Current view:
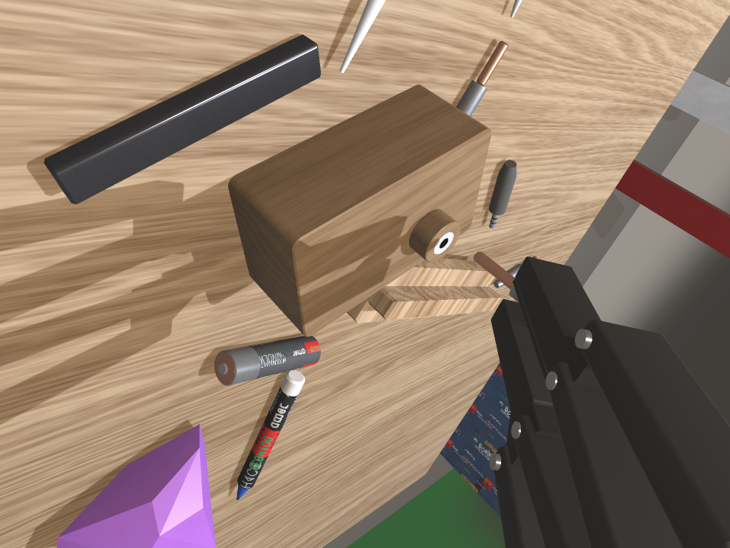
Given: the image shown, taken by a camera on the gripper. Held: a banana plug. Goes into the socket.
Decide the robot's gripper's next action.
Shift the banana plug 4 mm toward the bottom of the picture and 2 mm to the far side. Then push it straight in.
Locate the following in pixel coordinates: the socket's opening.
(443, 243)
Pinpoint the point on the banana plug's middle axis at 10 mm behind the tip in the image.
(498, 272)
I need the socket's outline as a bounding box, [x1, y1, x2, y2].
[439, 238, 448, 248]
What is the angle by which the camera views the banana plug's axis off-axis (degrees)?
68.8
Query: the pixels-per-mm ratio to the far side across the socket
1.1
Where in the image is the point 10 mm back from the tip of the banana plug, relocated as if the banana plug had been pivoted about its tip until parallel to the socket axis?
(498, 272)
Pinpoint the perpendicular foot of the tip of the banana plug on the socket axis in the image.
(470, 265)
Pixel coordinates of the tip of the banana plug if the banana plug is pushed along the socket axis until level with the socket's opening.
(448, 233)
